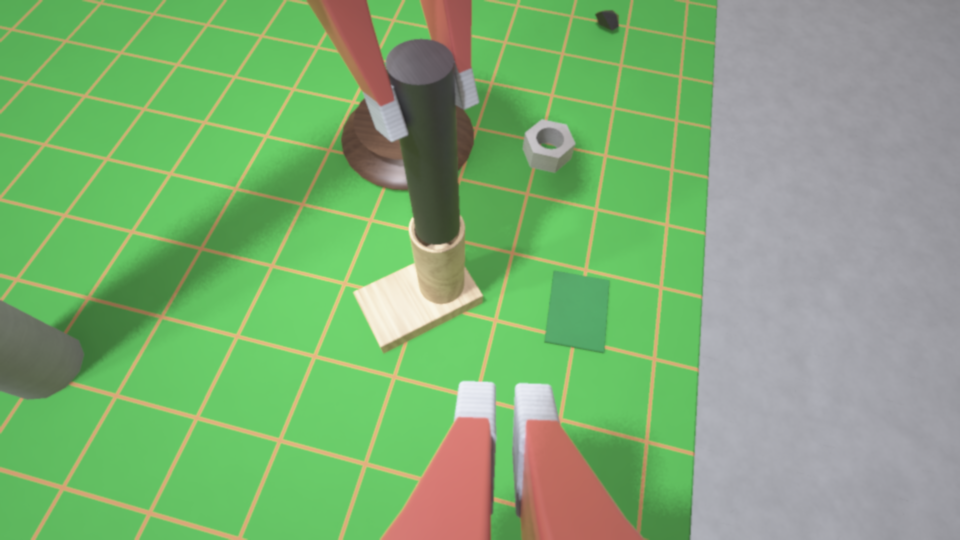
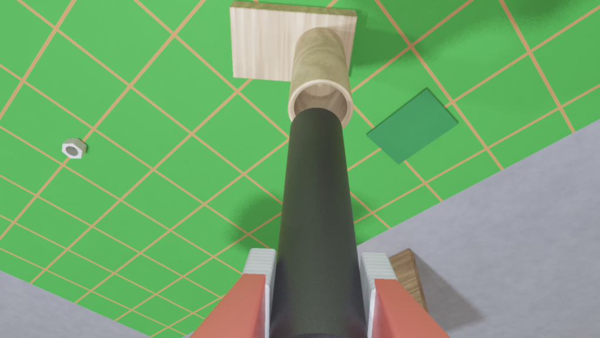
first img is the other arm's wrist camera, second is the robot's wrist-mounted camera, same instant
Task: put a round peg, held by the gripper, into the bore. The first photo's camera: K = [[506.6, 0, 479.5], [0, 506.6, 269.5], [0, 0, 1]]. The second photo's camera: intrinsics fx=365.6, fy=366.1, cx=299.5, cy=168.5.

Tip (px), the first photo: [437, 225]
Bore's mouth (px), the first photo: [437, 227]
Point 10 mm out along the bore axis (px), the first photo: [436, 218]
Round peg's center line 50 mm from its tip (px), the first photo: [431, 169]
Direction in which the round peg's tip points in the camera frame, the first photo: [-0.01, 0.48, 0.87]
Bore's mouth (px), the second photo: [320, 110]
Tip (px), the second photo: [316, 131]
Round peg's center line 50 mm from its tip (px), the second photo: [316, 196]
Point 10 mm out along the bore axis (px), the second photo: [320, 120]
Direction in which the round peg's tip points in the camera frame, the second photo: [0.03, -0.60, 0.80]
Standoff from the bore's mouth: 11.5 mm
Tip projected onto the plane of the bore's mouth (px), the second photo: [316, 119]
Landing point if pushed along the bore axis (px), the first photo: [438, 235]

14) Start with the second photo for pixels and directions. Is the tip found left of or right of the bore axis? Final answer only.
Left

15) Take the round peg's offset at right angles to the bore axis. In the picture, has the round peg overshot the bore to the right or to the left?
It has overshot to the left.

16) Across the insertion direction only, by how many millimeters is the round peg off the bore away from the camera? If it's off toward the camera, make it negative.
+5.3 mm

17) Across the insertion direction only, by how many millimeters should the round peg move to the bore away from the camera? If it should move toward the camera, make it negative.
-5.3 mm

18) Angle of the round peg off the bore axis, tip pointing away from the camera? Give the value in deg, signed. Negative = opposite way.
2

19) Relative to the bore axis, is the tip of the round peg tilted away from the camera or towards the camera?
Away

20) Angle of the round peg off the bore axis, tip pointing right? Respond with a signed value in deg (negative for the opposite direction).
0
